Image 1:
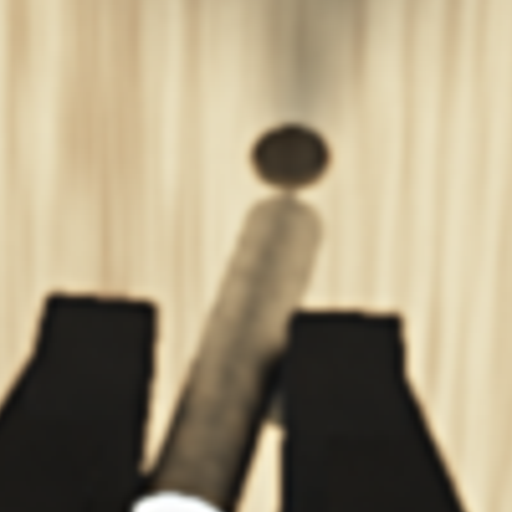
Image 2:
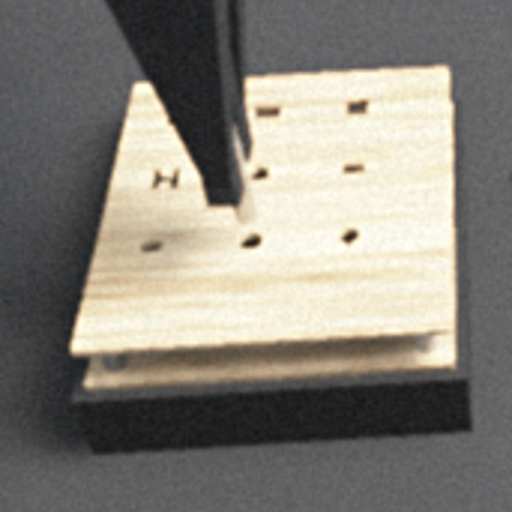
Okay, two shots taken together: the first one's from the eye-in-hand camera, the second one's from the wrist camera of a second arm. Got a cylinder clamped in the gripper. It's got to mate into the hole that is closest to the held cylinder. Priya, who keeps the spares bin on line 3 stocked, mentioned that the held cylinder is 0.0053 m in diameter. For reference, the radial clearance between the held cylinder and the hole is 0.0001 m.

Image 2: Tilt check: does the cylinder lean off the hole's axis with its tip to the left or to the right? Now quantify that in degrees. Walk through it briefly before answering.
Tip at [247, 215]
10 mm back along its center line: [238, 186]
If it were straight, that would be at [239, 181]
The difference has a component of 1.8 px to the left
At about 4.87 px/mm, that's 1.8 / 4.87 = 0.4 mm
Its tail end leans asin(0.4 / 10) = 2° that way, so its tip points to the right
Answer: right, 2°
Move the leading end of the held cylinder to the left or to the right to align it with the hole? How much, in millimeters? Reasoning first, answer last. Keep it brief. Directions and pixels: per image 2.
Tip at [247, 215], hole at [250, 240]
Gap along the axis ≈ 7.9 mm
Pushed straight in, it lands at [253, 240]
Its miss has a component of 3.0 px to the right
Scale that way ≈ 4.68 px/mm
Offset = 3.0 / 4.68 = 0.6 mm
Answer: left, 0.6 mm
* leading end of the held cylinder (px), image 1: [284, 227]
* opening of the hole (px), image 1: [290, 158]
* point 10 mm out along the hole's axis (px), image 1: [283, 235]
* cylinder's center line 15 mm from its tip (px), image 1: [241, 356]
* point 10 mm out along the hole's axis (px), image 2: [242, 208]
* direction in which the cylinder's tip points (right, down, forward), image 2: [0.02, 0.65, 0.76]
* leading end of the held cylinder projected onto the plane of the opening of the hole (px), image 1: [289, 166]
